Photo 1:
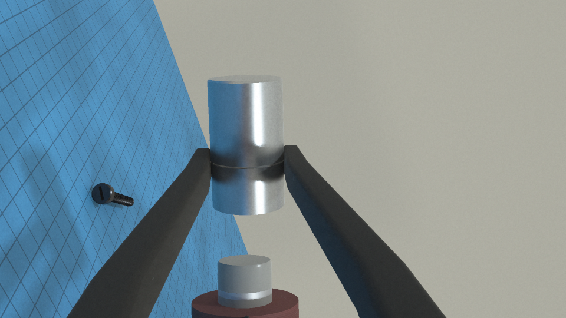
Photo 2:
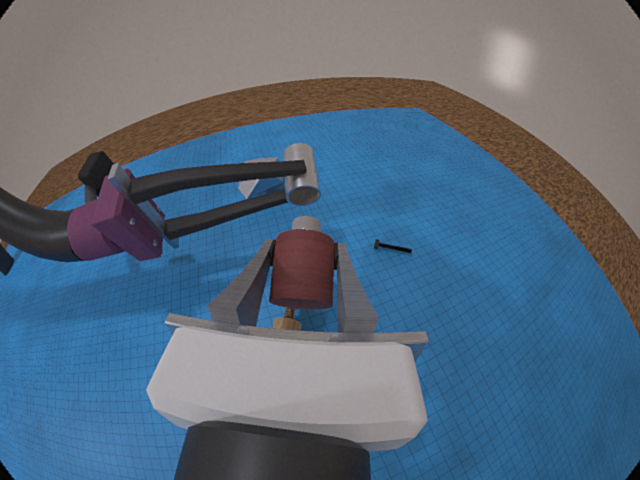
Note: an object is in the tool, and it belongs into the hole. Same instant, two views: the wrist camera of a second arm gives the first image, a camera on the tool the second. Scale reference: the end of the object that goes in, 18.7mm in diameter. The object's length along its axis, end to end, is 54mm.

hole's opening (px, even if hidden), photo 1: (248, 203)
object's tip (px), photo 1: (244, 259)
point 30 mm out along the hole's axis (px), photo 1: (251, 286)
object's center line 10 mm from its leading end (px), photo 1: (245, 288)
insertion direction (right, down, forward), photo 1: [-0.02, -0.97, -0.22]
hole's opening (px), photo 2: (303, 196)
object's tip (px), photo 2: (306, 222)
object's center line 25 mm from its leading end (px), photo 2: (304, 258)
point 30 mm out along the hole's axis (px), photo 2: (308, 234)
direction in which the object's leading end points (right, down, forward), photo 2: [0.05, -0.91, 0.42]
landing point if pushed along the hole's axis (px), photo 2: (303, 198)
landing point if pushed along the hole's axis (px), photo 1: (242, 204)

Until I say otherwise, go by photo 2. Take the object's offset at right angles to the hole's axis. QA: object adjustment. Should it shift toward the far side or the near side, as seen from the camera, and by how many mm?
Near side, 2 mm

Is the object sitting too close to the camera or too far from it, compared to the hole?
Too far

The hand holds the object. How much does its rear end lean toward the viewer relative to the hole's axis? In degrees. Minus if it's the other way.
0

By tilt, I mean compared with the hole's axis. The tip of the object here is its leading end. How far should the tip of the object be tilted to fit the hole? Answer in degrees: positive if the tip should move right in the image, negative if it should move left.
-11°

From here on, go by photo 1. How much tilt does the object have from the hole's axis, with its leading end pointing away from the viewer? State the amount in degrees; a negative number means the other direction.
+11

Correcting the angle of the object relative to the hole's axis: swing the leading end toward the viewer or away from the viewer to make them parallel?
toward
